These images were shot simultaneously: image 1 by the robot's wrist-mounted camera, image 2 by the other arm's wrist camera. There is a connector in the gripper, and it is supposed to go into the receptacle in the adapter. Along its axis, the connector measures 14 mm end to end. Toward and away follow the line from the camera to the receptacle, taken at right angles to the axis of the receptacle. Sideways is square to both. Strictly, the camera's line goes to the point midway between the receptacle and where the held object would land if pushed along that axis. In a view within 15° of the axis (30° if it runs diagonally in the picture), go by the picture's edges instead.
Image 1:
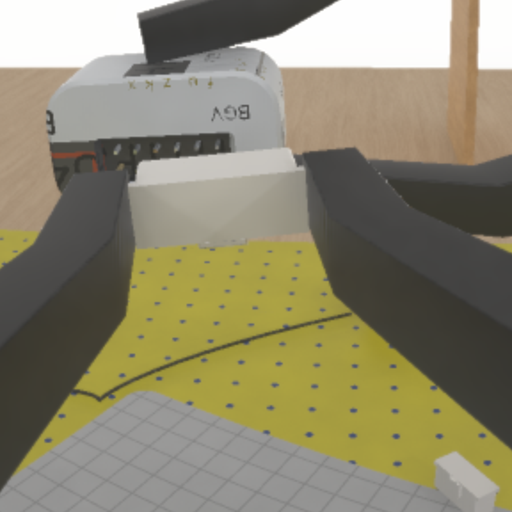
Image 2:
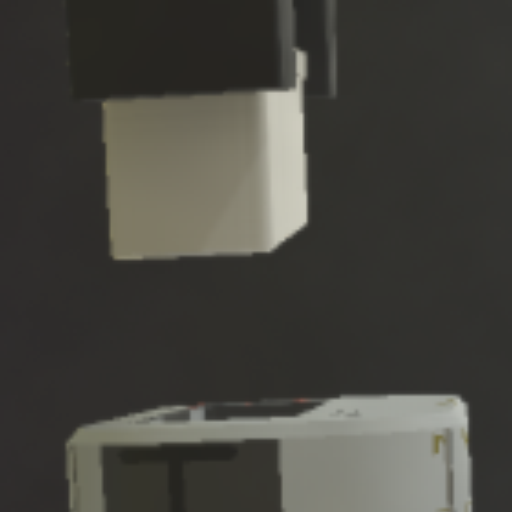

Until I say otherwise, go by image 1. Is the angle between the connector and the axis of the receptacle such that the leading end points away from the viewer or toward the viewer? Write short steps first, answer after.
Leading end at (216, 181)
10 mm back along its center line: (218, 201)
If it were straight, that would be at (211, 202)
The difference has a component of 3.3 px toward the viewer
At about 5.32 px/mm, that's 3.3 / 5.32 = 0.6 mm
Its tail end leans asin(0.6 / 10) = 3° that way, so its leading end points away from the viewer
Answer: away

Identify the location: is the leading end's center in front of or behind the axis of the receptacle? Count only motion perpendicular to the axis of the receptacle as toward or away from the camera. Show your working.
Image 1: leading end at (216, 181), receptacle at (165, 162)
Image 2: leading end at (219, 240), receptacle at (244, 411)
Let g be the gap along the axis, d the offset away from image 1's camera, and s the offset to the right in image 1
s ≈ 10.6 mm
In image 1 it looks -0.8 mm out along the axis: 0.37 g + 0.93 d - 0.08 s = -0.8
In image 2 it looks 12.7 mm out along the axis: 1.0 g + 0.02 d - 0.03 s = 12.7
Solving: g = 13.1 mm, d = -5.2 mm
Answer: in front

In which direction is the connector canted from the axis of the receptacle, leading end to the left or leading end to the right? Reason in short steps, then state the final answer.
Leading end at (216, 181)
10 mm back along its center line: (218, 201)
If it were straight, that would be at (211, 202)
The difference has a component of 6.8 px to the right
At about 5.79 px/mm, that's 6.8 / 5.79 = 1.2 mm
Its tail end leans asin(1.2 / 10) = 7° that way, so its leading end points to the left
Answer: left

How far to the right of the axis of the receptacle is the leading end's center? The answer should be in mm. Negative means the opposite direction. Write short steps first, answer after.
Leading end at (216, 181), receptacle at (165, 162)
Gap along the axis ≈ 13.1 mm
Pushed straight in, it lands at (223, 158)
Its miss has a component of 52.7 px to the right
Scale that way ≈ 4.99 px/mm
Offset = 52.7 / 4.99 = 10.6 mm
Answer: 10.6
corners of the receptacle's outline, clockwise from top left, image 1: (93, 139), (233, 131), (238, 185), (100, 191)
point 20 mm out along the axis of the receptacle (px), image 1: (147, 200)
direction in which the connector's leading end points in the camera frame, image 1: [-0.13, -0.25, 0.96]
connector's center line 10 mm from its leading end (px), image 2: (212, 105)
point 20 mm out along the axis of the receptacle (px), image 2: (233, 164)
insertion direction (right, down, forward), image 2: [0.05, 1.00, 0.04]
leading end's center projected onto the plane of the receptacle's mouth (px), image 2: (227, 418)

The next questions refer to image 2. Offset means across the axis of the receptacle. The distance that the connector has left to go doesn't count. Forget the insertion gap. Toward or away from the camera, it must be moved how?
Away from the camera
